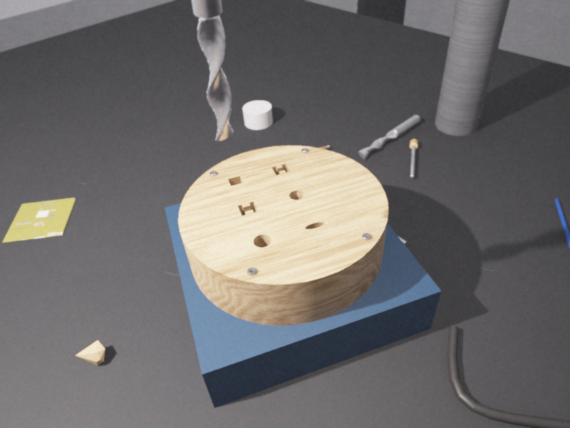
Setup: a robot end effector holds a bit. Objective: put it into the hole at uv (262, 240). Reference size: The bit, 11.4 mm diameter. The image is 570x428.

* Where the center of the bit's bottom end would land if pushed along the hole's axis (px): (245, 256)
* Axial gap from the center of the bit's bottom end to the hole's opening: 90.0 mm
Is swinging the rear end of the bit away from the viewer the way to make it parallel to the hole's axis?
Yes
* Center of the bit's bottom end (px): (224, 135)
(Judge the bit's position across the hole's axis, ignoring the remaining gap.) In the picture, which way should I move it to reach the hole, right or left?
right
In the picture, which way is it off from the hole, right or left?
left
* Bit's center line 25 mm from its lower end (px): (218, 92)
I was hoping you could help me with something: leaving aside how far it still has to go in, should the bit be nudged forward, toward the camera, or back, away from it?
back
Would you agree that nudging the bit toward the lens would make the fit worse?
Yes
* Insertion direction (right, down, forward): [0.06, 0.74, 0.66]
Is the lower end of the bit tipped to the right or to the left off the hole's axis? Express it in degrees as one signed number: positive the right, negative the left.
-2
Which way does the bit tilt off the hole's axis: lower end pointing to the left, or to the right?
Left
